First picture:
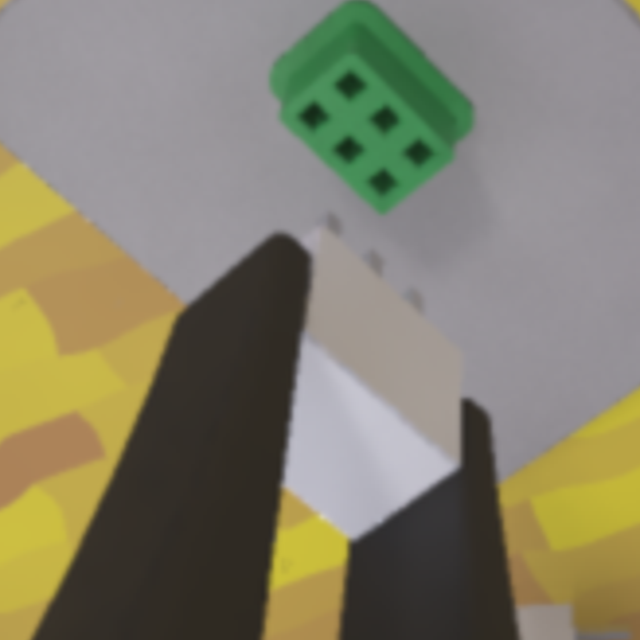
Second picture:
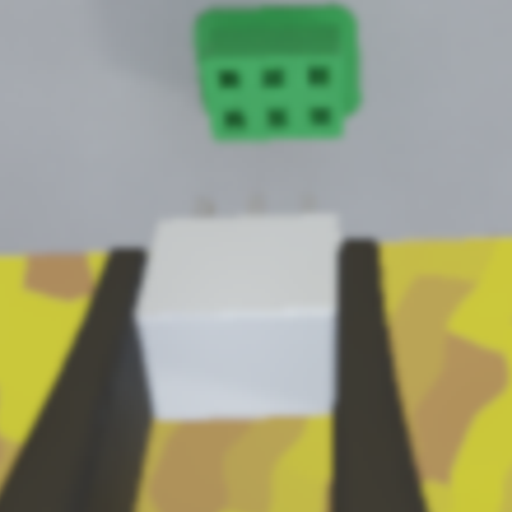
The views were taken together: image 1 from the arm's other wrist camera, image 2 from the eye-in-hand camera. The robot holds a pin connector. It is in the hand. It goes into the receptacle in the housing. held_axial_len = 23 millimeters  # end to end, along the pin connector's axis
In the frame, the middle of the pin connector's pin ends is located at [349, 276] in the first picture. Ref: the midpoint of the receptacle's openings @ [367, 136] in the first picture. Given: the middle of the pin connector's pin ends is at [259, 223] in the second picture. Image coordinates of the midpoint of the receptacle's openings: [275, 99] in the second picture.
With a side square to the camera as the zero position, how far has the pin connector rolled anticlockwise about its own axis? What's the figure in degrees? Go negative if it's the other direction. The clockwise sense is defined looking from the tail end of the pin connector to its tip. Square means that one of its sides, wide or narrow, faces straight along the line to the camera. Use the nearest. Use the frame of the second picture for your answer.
11
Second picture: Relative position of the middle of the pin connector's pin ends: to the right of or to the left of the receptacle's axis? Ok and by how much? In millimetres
0.1 mm left
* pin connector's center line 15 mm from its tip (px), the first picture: [337, 378]
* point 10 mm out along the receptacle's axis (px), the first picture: [360, 182]
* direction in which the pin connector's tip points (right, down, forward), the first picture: [-0.04, -0.59, 0.80]
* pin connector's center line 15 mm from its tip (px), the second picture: [249, 311]
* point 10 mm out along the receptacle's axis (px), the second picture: [270, 140]
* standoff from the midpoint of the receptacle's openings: 26.9 mm
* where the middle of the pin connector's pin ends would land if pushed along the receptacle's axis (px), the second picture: [274, 99]
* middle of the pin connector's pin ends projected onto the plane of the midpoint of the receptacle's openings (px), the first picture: [367, 136]
